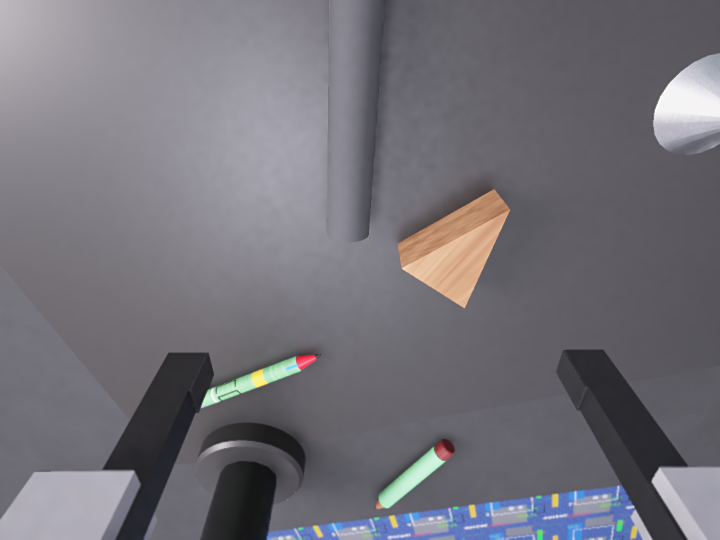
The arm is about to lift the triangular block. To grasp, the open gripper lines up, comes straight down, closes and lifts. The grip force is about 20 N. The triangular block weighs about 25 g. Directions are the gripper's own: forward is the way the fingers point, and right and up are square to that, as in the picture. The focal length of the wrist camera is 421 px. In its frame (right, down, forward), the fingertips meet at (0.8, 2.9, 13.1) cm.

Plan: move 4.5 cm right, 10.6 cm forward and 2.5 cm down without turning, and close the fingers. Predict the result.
It's held firmly, and lifts cleanly.

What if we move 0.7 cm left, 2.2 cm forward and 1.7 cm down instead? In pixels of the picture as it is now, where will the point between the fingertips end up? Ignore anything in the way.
(363, 356)

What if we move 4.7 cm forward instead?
(379, 280)

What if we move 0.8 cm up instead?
(385, 342)

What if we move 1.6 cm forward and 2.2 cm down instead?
(381, 376)

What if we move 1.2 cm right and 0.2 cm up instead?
(424, 358)

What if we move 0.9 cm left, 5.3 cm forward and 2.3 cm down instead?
(358, 316)

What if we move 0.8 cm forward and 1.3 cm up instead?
(385, 312)
